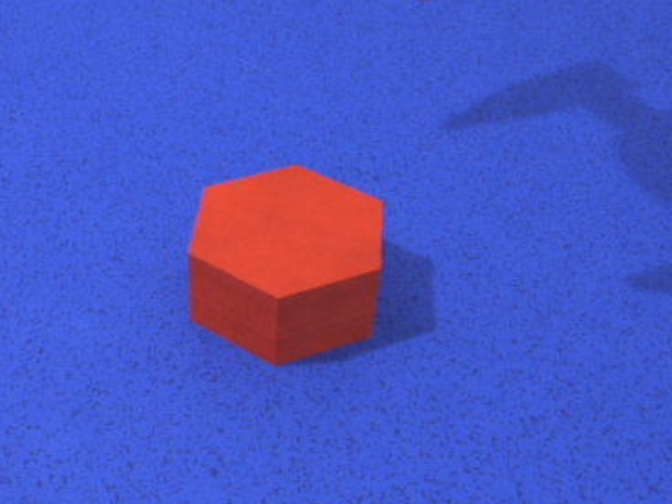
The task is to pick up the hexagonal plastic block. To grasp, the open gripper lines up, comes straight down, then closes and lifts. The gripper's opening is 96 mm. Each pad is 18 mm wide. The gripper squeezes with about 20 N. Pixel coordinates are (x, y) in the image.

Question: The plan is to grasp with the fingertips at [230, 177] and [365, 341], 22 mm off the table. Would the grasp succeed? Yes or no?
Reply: Yes
